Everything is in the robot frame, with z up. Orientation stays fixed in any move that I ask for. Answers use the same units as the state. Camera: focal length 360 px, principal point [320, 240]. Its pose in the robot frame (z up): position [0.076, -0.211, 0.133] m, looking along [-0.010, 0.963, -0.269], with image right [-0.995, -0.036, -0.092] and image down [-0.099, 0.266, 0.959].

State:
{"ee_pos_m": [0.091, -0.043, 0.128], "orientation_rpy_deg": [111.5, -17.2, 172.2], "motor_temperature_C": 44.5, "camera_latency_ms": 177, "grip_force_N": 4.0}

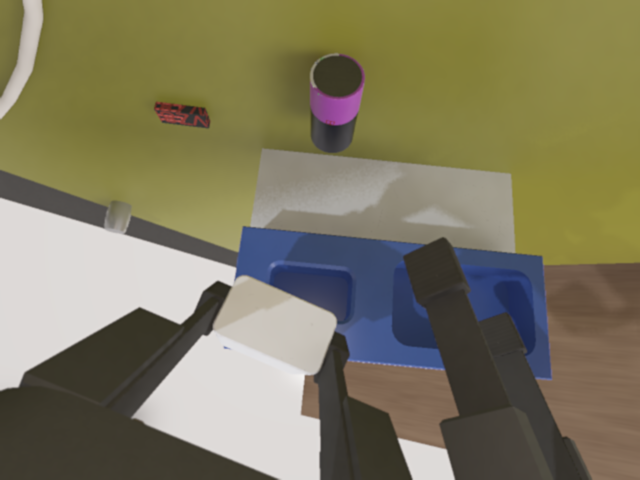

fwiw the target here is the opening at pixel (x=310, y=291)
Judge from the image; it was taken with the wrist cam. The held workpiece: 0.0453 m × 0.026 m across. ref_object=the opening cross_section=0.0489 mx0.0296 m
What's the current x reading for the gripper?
0.091 m
